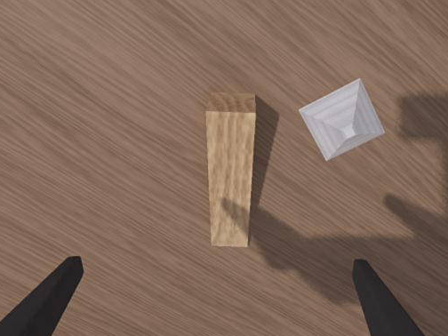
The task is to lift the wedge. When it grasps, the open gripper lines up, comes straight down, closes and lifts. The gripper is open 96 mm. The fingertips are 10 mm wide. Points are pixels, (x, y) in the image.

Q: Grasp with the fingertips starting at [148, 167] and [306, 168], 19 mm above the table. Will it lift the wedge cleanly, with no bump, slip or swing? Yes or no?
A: Yes
